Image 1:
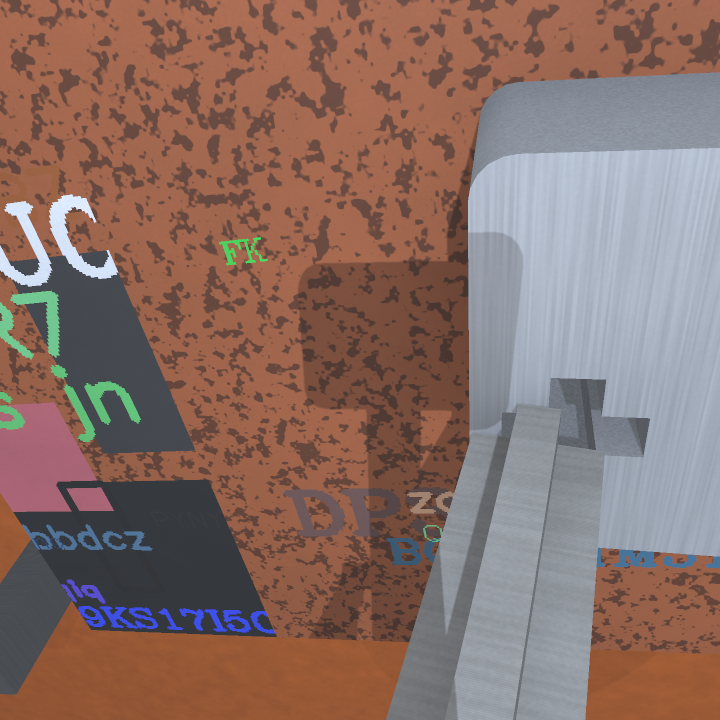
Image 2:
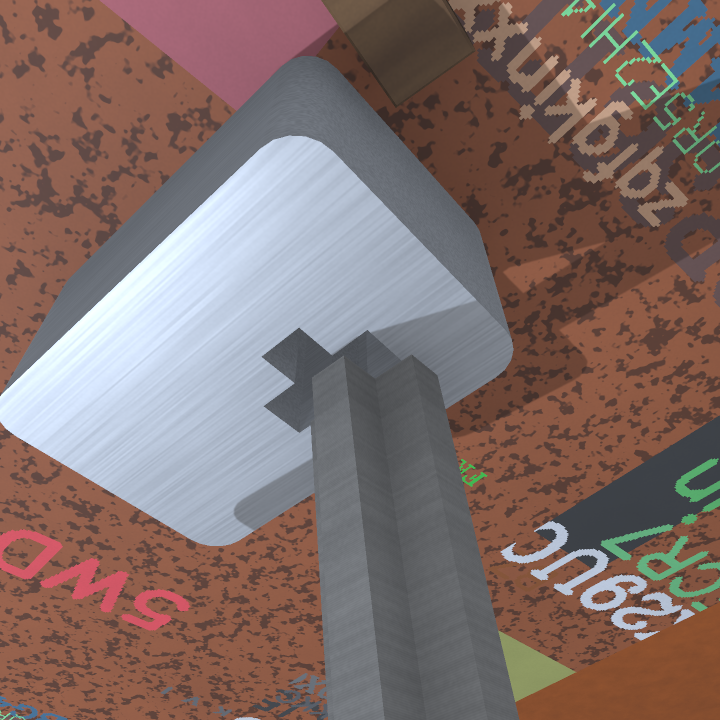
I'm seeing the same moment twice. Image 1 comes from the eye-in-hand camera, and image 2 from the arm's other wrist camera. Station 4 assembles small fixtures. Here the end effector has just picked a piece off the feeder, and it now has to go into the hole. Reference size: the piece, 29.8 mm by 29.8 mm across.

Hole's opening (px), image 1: [572, 434]
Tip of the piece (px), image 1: [535, 456]
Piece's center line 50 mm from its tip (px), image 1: [501, 639]
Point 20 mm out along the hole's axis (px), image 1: [578, 498]
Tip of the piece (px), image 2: [372, 398]
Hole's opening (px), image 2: [331, 384]
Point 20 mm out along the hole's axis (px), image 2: [329, 447]
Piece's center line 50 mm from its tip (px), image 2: [402, 608]
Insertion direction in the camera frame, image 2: [-0.01, -0.62, 0.78]
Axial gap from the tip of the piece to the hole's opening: 2.3 mm
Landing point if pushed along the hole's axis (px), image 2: [372, 392]
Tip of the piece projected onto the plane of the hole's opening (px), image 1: [535, 450]
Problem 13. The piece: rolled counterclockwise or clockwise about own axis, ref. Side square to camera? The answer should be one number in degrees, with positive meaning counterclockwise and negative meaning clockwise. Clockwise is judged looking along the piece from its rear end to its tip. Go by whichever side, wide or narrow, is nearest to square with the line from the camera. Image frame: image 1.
4
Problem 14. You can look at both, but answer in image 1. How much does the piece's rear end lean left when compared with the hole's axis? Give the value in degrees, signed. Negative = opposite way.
8
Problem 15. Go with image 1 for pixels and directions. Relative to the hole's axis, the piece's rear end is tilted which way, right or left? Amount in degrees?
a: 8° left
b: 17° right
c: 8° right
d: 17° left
a
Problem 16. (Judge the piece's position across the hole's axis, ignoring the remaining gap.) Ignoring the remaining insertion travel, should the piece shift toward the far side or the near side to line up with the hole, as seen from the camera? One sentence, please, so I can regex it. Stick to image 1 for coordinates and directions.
It should shift toward the near side.
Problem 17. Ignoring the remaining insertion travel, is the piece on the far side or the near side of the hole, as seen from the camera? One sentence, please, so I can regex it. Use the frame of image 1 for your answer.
It is on the far side.
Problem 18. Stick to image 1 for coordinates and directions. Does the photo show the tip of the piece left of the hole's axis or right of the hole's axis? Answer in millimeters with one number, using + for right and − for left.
-8.5
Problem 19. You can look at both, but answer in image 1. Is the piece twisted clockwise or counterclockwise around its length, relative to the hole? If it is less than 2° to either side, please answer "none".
none
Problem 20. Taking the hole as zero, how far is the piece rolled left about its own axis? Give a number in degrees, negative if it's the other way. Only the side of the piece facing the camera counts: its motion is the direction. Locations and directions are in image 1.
-1
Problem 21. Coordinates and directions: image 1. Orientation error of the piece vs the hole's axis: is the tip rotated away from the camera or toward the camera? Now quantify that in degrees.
Away, 2°
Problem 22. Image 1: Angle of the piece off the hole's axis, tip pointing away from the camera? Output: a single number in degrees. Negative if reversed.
2
